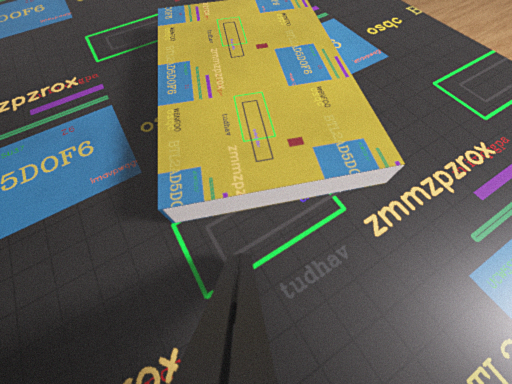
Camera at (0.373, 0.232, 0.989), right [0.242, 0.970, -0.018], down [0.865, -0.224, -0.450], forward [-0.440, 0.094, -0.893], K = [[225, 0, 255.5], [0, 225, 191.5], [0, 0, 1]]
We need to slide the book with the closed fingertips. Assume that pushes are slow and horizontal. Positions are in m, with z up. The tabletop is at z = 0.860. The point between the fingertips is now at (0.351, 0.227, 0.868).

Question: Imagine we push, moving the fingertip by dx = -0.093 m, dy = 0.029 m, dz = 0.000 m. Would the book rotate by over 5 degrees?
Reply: No.

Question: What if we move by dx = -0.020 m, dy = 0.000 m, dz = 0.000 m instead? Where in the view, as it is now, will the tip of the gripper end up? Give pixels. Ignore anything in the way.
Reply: (233, 227)

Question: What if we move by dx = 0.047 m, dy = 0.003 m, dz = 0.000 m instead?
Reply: (269, 370)

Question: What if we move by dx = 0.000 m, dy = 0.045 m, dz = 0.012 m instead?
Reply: (327, 235)

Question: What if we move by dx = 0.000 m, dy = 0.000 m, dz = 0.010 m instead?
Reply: (238, 259)
